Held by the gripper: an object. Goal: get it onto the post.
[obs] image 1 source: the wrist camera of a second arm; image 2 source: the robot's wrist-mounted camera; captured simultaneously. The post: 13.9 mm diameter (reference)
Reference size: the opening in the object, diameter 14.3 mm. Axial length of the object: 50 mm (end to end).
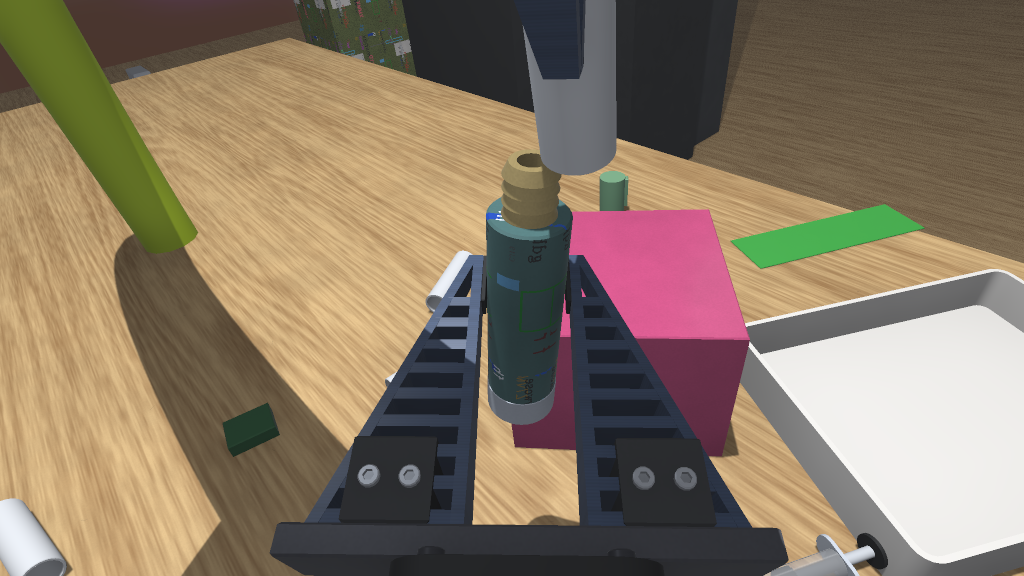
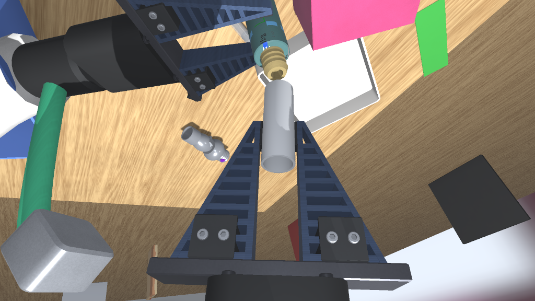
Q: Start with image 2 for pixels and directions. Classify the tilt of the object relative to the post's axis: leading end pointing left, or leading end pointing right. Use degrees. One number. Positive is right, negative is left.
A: 11
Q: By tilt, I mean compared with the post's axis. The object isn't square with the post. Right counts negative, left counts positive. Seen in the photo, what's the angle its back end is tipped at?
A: 11°
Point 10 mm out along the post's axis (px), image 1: [534, 117]
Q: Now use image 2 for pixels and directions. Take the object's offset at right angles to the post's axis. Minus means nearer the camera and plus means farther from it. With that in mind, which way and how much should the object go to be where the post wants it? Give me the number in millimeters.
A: -10 mm
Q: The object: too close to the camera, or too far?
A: Too far
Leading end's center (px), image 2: [278, 90]
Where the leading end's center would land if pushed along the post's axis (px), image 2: [277, 86]
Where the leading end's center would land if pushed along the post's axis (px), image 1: [576, 165]
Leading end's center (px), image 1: [578, 151]
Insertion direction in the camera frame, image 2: [-0.19, -0.87, 0.46]
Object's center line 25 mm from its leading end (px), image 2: [278, 123]
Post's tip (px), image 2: [277, 73]
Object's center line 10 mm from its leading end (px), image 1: [575, 112]
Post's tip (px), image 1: [531, 160]
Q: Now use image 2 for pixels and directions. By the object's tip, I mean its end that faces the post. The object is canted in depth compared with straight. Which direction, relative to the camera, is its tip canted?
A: Away from the camera
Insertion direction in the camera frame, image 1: [-0.02, 0.76, 0.65]
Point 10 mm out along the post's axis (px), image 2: [280, 87]
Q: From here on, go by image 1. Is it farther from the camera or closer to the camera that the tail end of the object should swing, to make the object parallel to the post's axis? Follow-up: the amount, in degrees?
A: 11 degrees farther
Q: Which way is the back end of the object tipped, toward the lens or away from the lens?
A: Toward the lens
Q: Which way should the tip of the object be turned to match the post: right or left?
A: Left
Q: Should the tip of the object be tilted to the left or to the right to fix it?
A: The tip should be tilted to the left.
